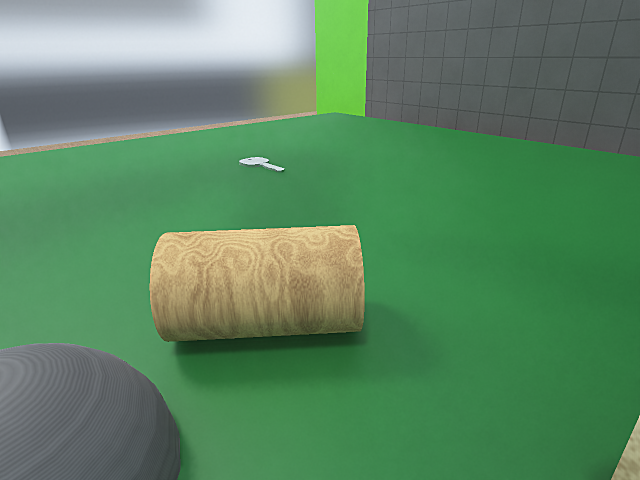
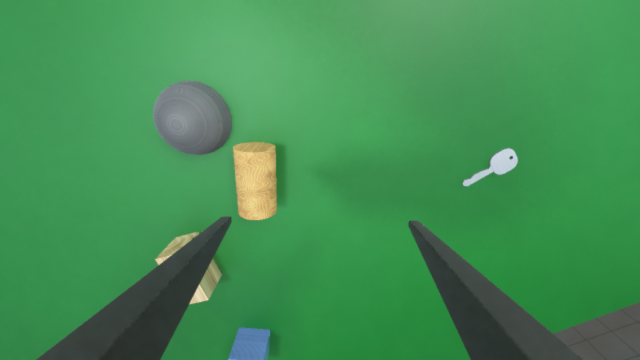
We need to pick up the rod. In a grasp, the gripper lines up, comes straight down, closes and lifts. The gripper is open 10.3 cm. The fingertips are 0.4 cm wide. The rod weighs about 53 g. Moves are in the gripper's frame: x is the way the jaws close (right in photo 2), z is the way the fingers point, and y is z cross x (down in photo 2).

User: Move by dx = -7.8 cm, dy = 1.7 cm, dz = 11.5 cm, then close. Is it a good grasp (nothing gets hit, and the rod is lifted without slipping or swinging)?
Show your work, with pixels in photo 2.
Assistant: Open fingertips: (196, 175) and (295, 177)
Their height above the table: 1.7 cm
Way in: clear.
The fingers overlap it by 2.3 cm from their tips.
Width at the pads: 3.9 cm
Once gripped, the pads press on it head-on.
Weight: about 53 g
Center of mass: (256, 180), 0.3 cm horizontally from the middle of where it's gripped
The pads can hold that.
Answer: Yes.

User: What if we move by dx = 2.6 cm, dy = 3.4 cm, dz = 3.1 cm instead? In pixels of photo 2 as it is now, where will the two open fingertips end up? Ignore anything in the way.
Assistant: (285, 237) and (423, 240)

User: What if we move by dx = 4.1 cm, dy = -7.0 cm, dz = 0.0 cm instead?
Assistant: (299, 93) and (515, 98)

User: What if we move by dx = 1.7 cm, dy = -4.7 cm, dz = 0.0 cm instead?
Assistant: (254, 139) and (455, 143)

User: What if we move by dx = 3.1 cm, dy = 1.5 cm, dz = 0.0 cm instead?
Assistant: (284, 241) and (455, 245)
